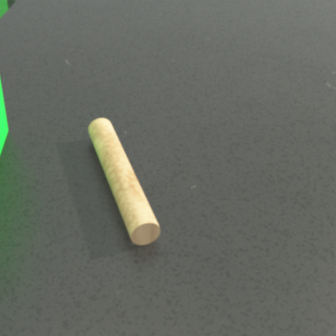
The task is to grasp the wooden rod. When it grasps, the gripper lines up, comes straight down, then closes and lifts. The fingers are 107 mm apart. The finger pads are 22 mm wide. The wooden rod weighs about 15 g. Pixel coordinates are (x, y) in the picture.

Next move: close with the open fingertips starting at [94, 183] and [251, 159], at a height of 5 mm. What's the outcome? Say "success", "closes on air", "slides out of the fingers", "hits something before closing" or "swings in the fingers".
success
